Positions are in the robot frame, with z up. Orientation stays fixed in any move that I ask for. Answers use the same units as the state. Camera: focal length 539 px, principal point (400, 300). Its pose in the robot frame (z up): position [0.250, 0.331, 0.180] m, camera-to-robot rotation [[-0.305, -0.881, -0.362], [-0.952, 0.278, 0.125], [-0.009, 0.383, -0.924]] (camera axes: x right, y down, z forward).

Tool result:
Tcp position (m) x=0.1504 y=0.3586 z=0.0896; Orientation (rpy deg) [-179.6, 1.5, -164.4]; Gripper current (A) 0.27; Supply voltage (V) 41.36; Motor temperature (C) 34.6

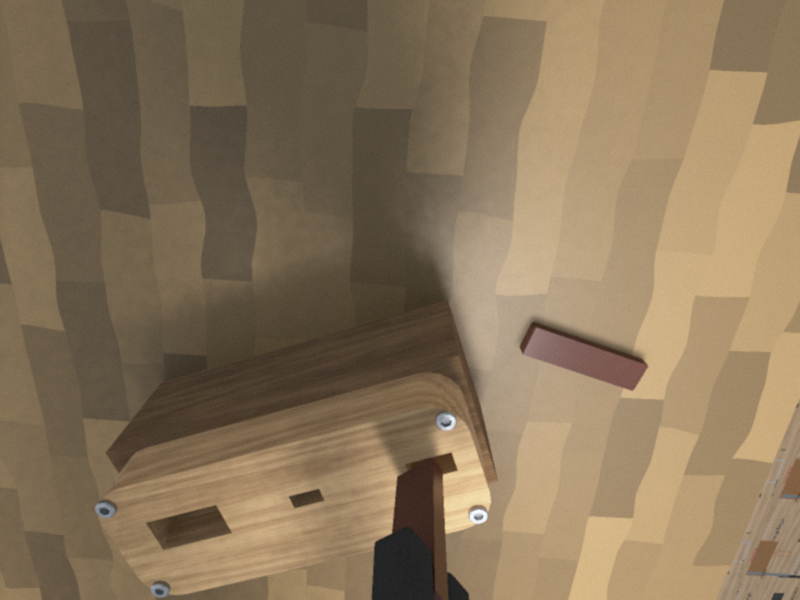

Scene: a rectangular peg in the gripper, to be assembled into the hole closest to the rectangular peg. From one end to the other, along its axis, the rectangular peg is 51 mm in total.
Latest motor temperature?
34.6 C
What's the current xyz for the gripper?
x=0.1504 y=0.3586 z=0.0896
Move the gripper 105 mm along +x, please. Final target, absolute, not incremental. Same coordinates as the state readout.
x=0.2554 y=0.3586 z=0.0896
